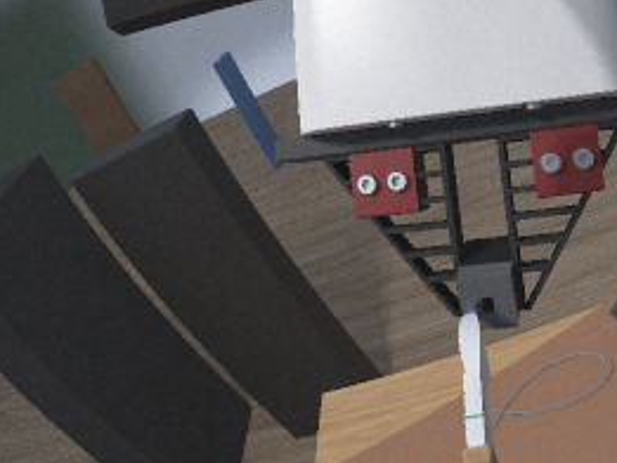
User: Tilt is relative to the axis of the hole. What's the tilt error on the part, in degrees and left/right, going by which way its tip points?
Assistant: 7° left
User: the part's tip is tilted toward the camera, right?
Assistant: yes
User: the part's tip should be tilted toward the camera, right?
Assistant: no
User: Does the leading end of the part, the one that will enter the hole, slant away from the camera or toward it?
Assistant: toward
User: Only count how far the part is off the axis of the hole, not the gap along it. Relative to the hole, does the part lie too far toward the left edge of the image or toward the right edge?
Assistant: It lies too far toward the left edge.
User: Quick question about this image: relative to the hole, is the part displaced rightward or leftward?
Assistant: It's displaced leftward.
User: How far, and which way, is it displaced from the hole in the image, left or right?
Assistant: 3.9 mm left
